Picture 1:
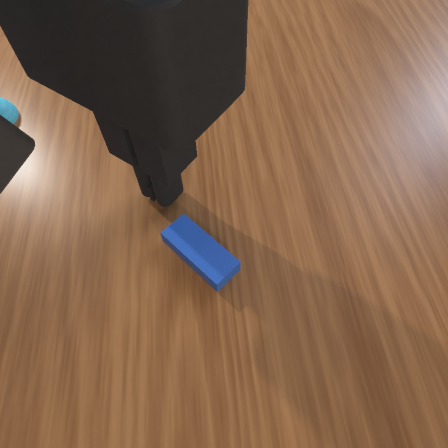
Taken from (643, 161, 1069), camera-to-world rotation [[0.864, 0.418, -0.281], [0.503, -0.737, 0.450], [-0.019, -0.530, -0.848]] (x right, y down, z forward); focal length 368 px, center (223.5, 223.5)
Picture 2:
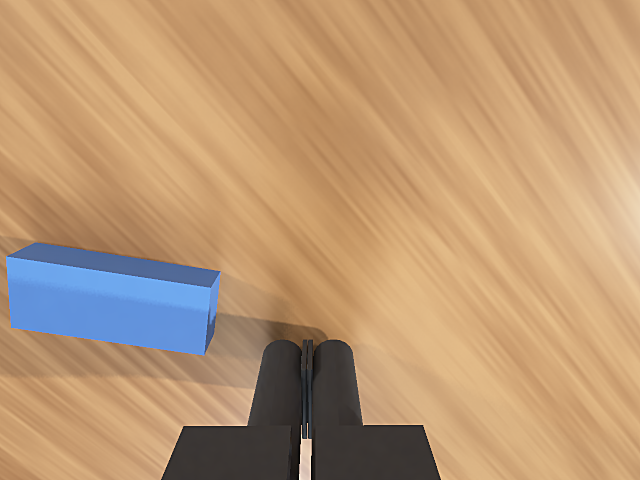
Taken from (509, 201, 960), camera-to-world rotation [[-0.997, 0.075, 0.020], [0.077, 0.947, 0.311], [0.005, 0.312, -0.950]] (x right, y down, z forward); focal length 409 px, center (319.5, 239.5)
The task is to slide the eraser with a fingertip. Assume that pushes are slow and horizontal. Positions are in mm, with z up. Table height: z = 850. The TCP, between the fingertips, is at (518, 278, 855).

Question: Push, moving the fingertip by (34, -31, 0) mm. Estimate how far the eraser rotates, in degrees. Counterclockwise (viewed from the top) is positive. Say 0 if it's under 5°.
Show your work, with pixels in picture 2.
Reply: The push goes from (308, 372) to (178, 288).
In picture 2, it goes mostly left.
The center of mass is at (119, 298).
The push's line passes above the center of mass.
Pushing left, above the center of mass, turns it counterclockwise.
Answer: 16

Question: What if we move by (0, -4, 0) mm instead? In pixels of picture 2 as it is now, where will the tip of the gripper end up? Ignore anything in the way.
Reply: (307, 361)
